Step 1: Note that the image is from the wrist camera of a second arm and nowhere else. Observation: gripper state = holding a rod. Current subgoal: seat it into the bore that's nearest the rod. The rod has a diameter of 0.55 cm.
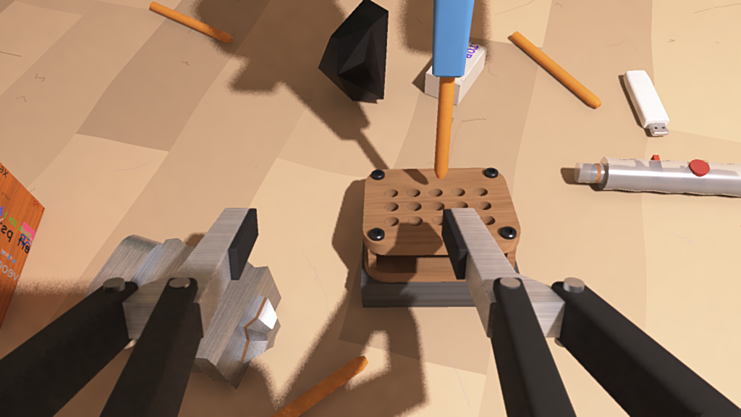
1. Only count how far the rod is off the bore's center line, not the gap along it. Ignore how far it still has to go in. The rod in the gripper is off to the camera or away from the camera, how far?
To the camera, 2 mm.
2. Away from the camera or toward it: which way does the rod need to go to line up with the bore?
away
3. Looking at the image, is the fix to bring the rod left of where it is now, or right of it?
The fix is to bring it left.
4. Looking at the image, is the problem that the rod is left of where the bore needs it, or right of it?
It's right of it.
